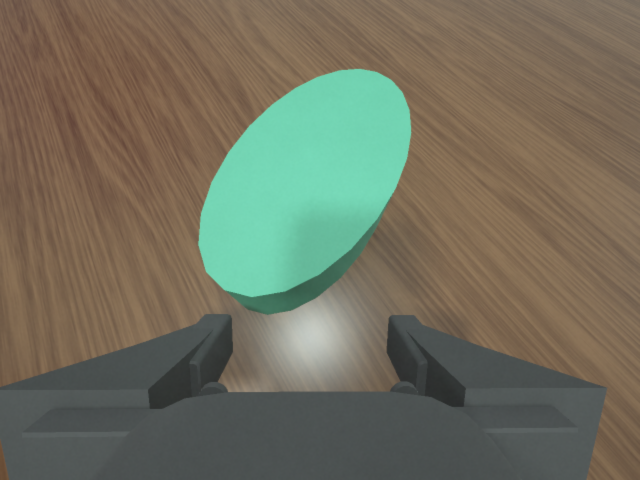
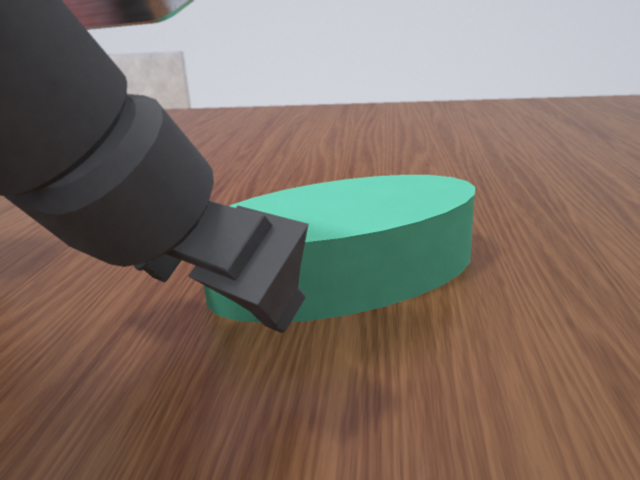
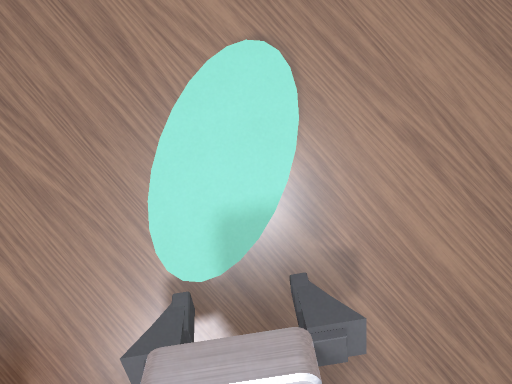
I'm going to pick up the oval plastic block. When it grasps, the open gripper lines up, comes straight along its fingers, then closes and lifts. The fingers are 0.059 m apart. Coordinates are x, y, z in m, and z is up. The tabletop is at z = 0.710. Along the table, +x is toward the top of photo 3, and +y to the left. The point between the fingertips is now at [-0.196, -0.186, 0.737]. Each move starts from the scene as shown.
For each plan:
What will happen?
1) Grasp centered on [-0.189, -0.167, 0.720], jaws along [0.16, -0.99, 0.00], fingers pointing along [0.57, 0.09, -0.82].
It slips out as the fingers close.
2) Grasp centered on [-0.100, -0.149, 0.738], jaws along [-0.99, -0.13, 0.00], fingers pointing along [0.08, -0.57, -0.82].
A finger hits the oval plastic block on the way in.
